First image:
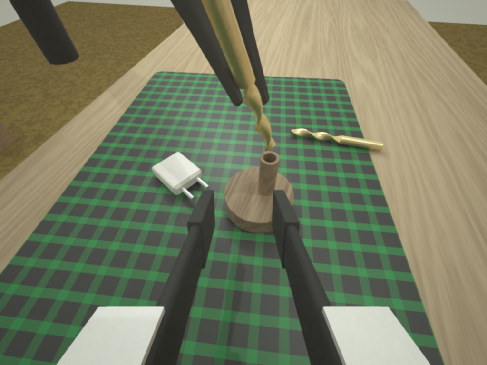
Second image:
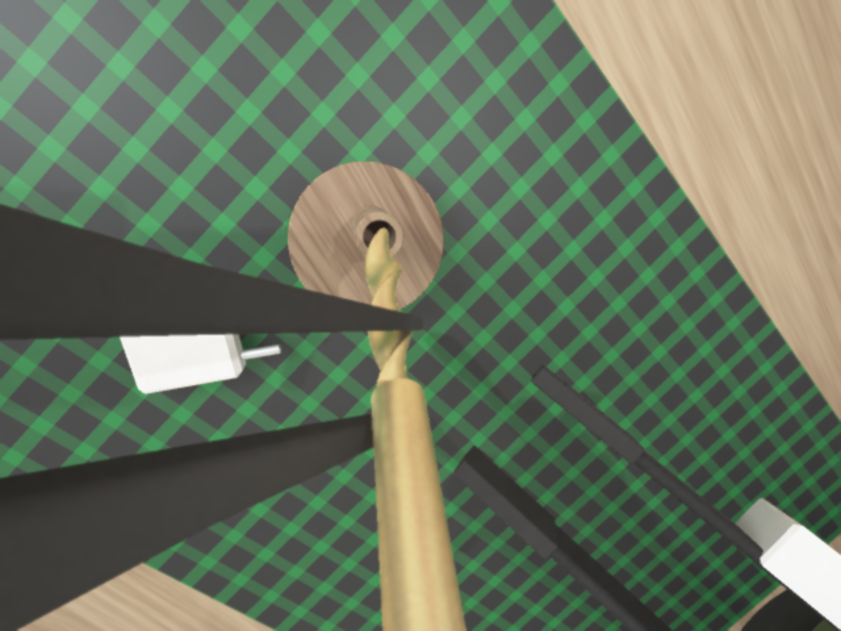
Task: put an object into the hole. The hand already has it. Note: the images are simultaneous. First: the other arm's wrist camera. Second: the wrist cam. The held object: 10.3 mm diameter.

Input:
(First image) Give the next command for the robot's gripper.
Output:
Tilt the object's rear end 16 deg to the right and 15 deg further from the camera, pivoting on its leading end. Move the object 1 mm to the right. Then push it straight in.
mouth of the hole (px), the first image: [269, 157]
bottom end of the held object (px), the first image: [269, 146]
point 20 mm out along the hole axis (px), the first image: [272, 138]
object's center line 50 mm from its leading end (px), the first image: [251, 97]
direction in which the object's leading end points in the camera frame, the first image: [0.31, 0.43, 0.85]
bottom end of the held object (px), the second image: [380, 243]
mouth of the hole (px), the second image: [379, 237]
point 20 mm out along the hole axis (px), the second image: [386, 245]
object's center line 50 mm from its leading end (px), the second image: [393, 357]
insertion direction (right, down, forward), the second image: [-0.17, -0.29, 0.94]
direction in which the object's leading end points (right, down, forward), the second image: [-0.13, -0.62, 0.78]
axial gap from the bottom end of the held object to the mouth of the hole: 11 mm
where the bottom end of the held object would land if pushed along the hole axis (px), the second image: [377, 238]
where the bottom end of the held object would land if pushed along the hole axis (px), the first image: [268, 157]
